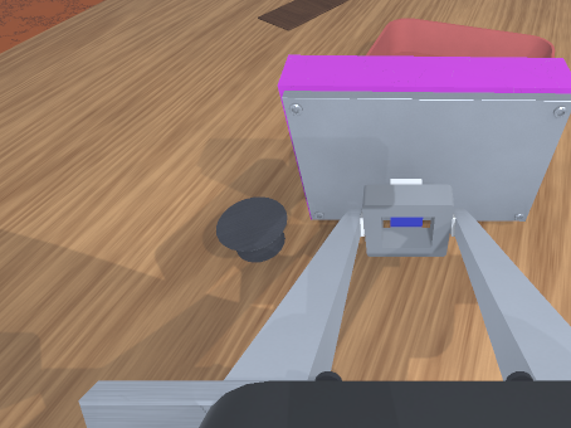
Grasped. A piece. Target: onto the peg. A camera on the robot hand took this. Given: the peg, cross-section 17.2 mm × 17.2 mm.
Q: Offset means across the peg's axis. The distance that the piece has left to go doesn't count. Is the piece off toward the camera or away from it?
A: toward
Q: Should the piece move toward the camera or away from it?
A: away
